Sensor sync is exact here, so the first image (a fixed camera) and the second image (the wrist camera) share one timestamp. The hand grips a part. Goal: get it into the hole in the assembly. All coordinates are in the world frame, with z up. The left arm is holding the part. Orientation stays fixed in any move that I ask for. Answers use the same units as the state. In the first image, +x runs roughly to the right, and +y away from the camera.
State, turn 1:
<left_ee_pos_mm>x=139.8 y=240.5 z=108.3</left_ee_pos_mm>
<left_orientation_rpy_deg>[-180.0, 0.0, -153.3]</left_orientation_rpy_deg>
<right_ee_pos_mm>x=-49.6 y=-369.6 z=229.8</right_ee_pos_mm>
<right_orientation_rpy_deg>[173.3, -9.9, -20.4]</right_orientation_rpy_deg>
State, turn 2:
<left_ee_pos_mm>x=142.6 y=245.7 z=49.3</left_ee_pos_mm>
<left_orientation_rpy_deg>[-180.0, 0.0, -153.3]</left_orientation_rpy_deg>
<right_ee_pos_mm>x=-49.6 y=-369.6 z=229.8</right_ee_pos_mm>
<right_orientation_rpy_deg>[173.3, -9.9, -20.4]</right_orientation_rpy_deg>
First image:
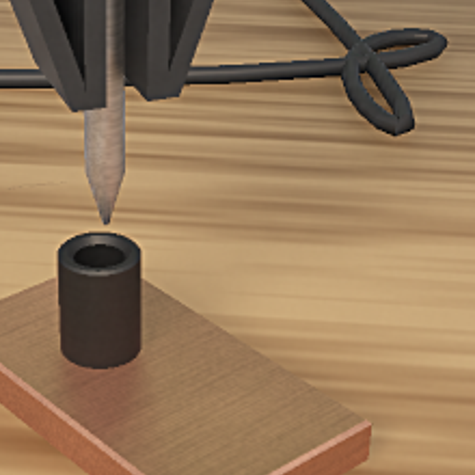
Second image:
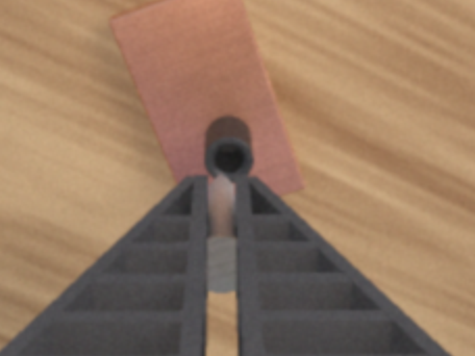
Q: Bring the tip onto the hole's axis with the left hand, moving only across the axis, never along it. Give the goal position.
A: x=142.0 y=242.8 z=49.3
